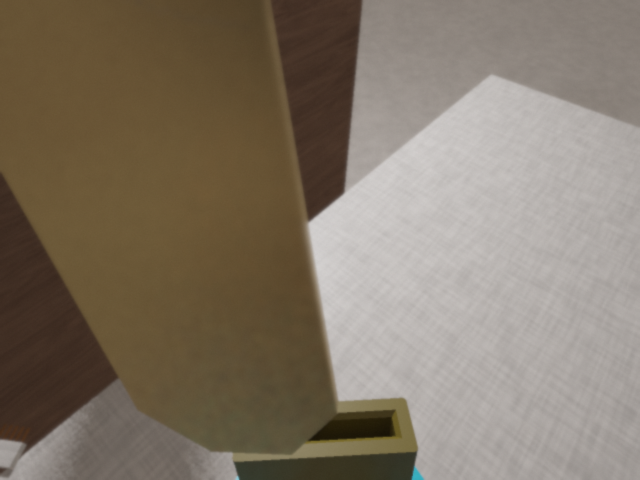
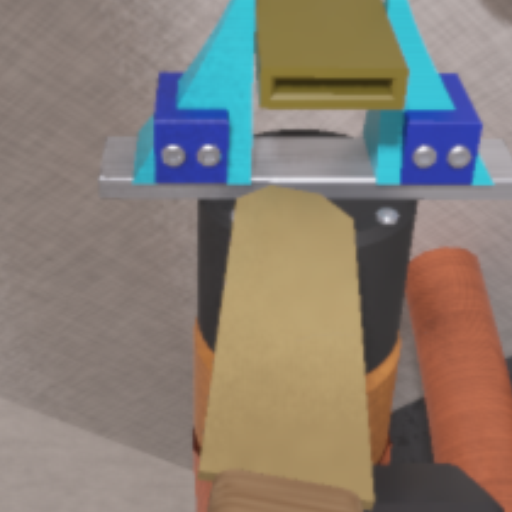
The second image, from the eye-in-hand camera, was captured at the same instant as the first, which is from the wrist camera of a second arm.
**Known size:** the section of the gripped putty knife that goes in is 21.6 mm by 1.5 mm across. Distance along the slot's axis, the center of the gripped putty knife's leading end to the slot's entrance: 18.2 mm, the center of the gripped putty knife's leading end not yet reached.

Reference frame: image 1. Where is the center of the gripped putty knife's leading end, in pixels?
(251,450)
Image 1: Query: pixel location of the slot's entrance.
(323,427)
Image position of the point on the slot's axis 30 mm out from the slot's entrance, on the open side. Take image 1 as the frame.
(316,294)
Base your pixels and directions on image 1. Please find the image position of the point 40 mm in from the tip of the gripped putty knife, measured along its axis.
(114,85)
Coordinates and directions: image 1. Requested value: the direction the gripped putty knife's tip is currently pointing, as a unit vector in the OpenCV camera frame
[0.14, 0.86, 0.49]
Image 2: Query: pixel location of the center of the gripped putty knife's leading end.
(295,191)
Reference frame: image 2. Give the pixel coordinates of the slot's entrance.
(333,88)
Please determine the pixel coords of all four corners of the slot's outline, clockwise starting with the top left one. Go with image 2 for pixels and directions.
(275,80), (393,81), (391,96), (274,96)
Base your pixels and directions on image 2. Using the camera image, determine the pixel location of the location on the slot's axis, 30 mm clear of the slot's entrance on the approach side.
(352,169)
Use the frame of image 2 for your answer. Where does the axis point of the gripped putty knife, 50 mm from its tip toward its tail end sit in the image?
(289,360)
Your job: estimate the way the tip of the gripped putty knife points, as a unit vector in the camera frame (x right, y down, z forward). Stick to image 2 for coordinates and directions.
[0.08, -0.48, 0.88]
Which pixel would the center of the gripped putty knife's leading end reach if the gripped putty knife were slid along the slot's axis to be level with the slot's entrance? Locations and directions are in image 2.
(288,142)
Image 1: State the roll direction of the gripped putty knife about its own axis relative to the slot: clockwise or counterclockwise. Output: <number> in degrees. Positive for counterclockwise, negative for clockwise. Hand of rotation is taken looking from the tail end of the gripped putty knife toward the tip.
-8.4
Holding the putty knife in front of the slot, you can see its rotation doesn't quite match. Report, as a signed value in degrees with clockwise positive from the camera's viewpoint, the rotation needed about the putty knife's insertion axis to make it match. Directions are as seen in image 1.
-8.4 degrees
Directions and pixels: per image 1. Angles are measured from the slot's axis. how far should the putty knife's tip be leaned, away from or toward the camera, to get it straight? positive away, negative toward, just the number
+5.0°
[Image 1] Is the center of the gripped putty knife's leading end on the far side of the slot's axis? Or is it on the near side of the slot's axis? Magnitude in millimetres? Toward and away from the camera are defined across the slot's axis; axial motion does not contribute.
near side, 11.2 mm
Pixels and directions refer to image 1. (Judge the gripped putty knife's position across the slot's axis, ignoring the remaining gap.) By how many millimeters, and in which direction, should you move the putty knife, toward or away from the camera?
11.2 mm away from the camera
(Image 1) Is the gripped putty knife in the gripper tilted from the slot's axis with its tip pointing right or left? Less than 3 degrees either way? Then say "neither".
right
